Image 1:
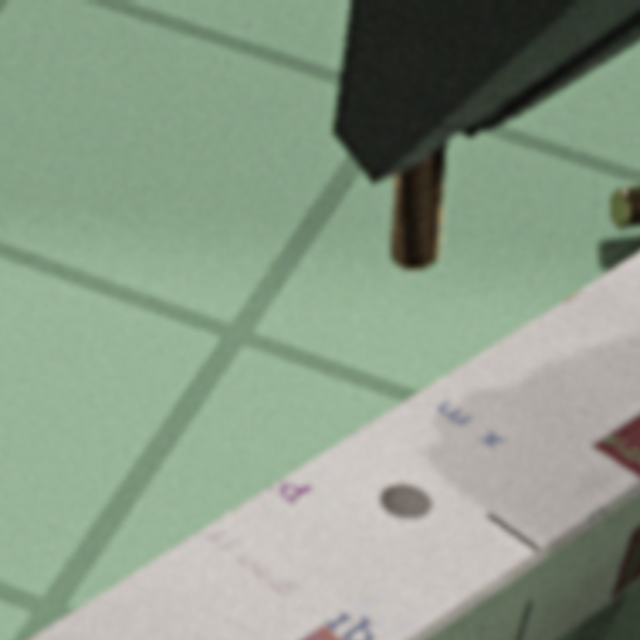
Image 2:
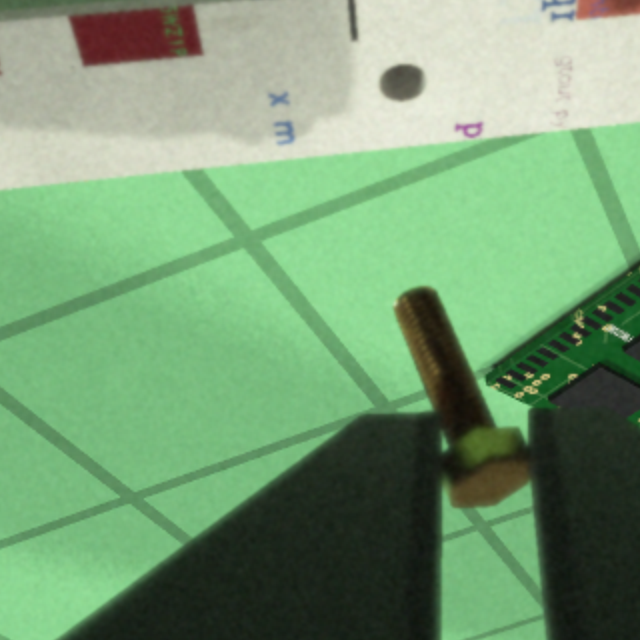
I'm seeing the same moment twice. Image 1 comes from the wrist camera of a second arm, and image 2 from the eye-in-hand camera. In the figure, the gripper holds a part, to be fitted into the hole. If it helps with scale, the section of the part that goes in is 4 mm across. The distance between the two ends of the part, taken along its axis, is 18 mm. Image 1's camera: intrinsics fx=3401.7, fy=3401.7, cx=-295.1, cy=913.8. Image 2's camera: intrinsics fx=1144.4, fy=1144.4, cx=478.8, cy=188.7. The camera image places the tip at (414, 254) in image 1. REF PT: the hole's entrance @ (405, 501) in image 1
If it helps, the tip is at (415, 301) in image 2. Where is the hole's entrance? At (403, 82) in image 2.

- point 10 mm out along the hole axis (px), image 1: (428, 408)
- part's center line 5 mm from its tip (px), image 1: (417, 208)
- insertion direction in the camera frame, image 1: [-0.03, 0.64, 0.76]
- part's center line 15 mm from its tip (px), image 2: (478, 451)
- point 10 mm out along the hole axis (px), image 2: (416, 157)
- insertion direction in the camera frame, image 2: [-0.16, -0.70, 0.69]
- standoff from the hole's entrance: 21.0 mm
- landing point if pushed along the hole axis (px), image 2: (387, 130)
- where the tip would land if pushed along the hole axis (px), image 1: (367, 456)

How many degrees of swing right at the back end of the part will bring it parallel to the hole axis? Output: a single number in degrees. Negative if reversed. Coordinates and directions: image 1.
6.4

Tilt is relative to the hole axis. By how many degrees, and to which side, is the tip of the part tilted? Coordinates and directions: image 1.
6.4° to the right

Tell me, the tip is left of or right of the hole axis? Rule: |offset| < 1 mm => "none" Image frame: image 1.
left

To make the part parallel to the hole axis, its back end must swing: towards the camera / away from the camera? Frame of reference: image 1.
away

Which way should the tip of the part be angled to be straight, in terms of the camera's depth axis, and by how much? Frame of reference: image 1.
Toward the camera, 8.9°

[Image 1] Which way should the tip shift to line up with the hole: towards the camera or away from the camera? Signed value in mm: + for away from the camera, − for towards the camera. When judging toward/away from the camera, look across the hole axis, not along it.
-4.5

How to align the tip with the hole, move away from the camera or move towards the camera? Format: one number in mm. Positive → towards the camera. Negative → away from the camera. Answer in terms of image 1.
4.5

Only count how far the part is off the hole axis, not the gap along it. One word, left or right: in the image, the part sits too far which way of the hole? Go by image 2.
left

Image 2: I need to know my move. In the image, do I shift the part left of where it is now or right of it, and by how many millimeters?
Right of it, 2.2 mm
